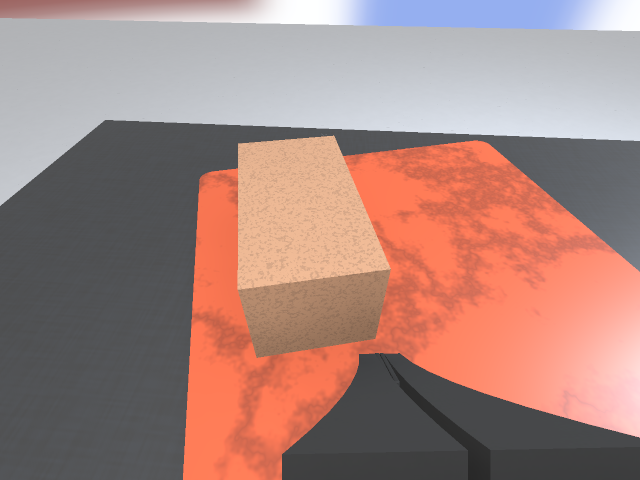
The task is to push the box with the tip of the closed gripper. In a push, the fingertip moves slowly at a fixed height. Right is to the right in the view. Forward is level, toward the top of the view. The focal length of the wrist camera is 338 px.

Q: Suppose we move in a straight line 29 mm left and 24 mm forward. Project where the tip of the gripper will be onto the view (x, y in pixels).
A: (311, 312)

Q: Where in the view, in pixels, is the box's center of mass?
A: (300, 232)

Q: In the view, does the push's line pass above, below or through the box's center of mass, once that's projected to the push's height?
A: Below it

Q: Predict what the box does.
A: It slides, and turns clockwise by about 10° (seen from above).

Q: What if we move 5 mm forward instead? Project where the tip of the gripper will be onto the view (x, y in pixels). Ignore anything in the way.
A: (377, 350)
